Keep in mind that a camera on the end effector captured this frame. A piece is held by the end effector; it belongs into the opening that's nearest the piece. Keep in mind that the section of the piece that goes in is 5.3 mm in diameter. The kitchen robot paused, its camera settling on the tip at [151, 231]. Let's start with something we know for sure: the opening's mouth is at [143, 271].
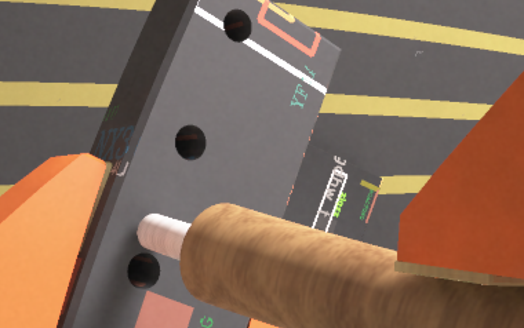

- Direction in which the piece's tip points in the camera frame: [-0.81, -0.16, 0.57]
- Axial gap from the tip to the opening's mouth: 1.2 mm
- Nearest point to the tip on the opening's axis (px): [147, 272]
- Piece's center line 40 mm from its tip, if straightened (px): [318, 251]
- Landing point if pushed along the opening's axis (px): [147, 230]
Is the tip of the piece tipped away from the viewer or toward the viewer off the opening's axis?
Toward
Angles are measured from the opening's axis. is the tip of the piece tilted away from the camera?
no
